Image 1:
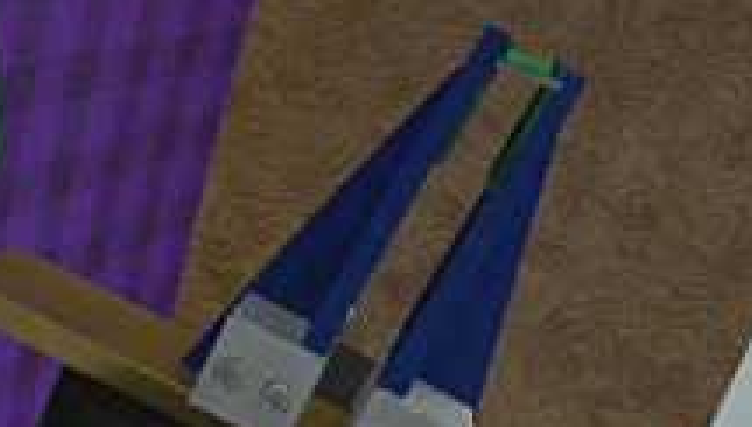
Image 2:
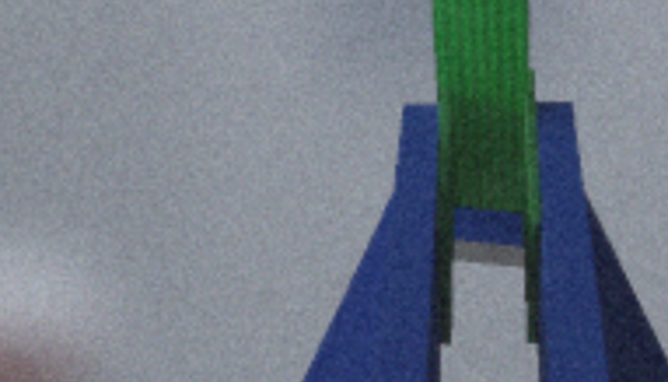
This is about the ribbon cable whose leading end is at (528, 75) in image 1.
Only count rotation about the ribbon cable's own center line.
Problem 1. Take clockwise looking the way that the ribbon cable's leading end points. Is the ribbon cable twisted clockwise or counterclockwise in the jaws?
clockwise

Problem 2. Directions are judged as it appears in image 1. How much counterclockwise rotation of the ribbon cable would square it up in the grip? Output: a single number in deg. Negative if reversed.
-10.0
